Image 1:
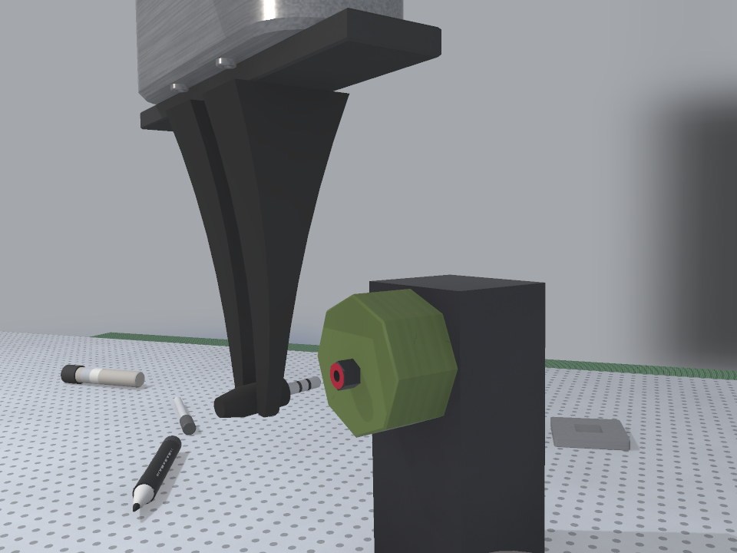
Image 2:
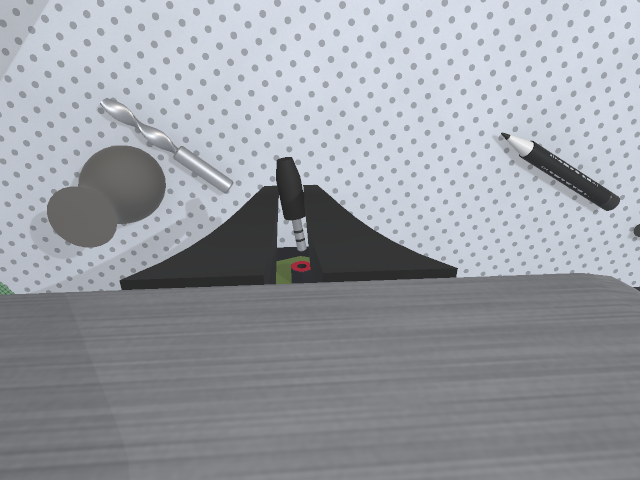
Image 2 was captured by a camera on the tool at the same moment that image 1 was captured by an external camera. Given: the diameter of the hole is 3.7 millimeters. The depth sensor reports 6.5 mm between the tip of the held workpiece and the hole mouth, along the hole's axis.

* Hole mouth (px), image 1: (336, 376)
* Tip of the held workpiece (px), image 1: (318, 381)
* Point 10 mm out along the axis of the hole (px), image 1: (309, 380)
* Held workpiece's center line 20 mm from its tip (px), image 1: (264, 395)
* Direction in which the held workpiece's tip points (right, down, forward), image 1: [0.72, -0.10, 0.68]
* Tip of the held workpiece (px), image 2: (302, 249)
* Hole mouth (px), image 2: (301, 266)
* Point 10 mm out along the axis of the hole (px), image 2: (301, 242)
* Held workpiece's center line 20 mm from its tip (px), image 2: (292, 200)
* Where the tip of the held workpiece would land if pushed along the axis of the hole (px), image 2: (302, 265)
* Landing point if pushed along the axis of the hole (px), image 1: (336, 378)
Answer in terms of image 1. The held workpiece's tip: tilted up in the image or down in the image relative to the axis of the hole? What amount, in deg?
3.8° up
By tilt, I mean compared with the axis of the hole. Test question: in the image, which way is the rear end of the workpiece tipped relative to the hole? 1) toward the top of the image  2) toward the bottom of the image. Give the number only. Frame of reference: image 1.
2
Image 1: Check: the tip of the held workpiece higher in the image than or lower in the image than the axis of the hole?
Lower
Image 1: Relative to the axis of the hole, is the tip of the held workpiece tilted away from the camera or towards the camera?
Away
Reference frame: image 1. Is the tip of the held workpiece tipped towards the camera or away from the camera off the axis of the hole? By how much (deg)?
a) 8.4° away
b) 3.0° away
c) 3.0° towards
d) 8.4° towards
a
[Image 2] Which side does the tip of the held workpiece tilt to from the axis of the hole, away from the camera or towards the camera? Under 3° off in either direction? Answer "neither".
neither
